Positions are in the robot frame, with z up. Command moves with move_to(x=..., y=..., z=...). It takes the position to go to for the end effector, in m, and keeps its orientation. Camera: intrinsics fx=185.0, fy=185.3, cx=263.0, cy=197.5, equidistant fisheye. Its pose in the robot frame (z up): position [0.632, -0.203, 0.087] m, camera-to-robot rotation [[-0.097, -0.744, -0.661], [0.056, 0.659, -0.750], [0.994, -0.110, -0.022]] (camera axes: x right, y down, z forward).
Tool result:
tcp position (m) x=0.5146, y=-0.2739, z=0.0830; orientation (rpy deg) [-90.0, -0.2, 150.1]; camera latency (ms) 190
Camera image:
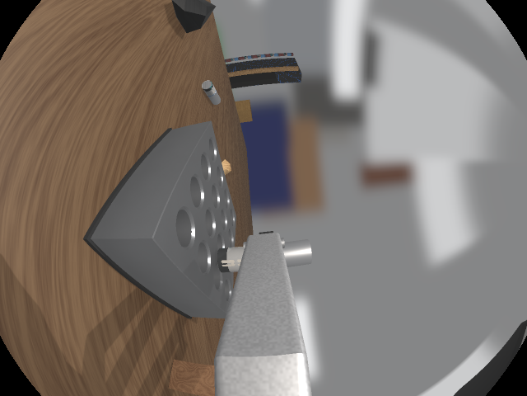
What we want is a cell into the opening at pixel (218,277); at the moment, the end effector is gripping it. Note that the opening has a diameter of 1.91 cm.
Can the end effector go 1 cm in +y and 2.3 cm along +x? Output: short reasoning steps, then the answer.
Now at x=0.5146, y=-0.2739, z=0.0830
Move by x=0.0230, y=0.0100, z=0.0000
x: 0.5146 + 0.0230 = 0.5376
y: -0.2739 + 0.0100 = -0.2639
z: 0.0830 + 0.0000 = 0.0830
=> move_to(x=0.5376, y=-0.2639, z=0.0830)
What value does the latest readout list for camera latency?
190 ms
